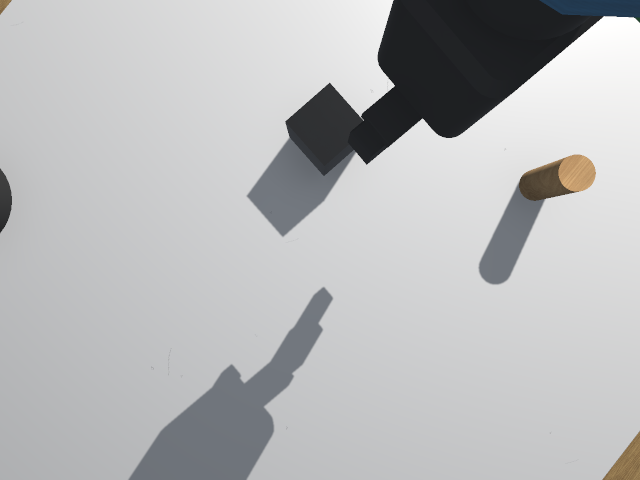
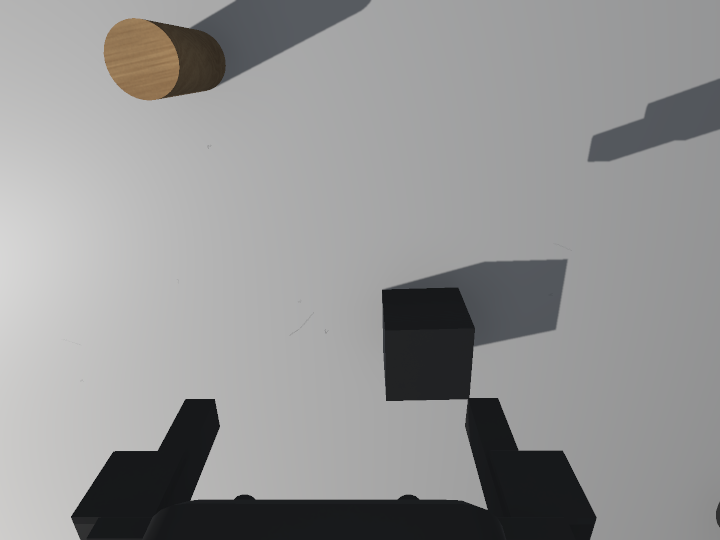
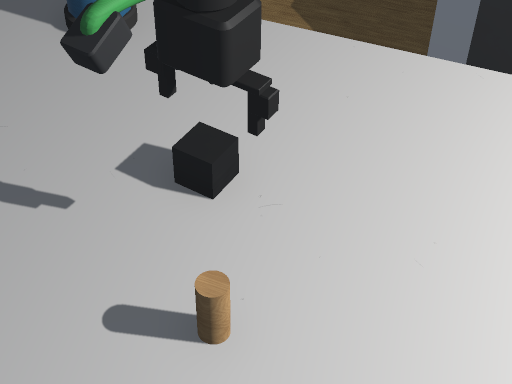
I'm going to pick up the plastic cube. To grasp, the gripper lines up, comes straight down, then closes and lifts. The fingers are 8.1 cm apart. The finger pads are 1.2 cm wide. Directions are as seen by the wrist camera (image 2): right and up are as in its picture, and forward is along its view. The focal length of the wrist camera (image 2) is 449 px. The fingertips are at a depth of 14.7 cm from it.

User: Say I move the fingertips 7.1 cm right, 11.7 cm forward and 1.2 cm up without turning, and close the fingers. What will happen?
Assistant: A finger hits the plastic cube on the way in.

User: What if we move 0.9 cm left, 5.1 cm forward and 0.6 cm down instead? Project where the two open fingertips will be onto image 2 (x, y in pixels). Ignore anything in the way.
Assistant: (233, 387) and (417, 386)

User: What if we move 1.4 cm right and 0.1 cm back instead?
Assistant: (261, 412) and (511, 411)
